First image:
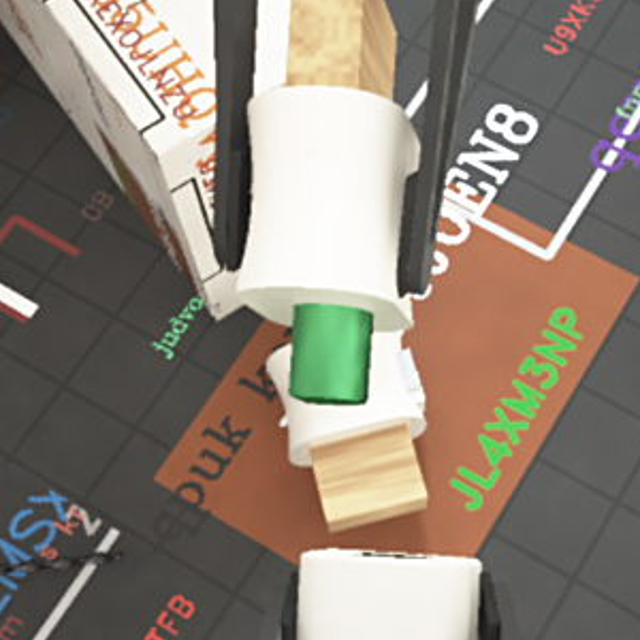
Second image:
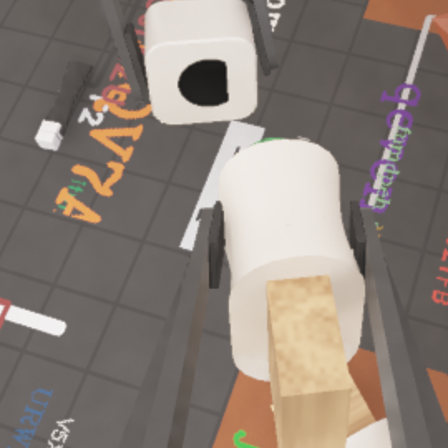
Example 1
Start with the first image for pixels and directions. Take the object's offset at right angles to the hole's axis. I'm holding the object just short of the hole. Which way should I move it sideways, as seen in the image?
Right.

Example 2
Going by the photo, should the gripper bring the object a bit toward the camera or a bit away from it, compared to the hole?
A bit toward the camera, 6 mm.
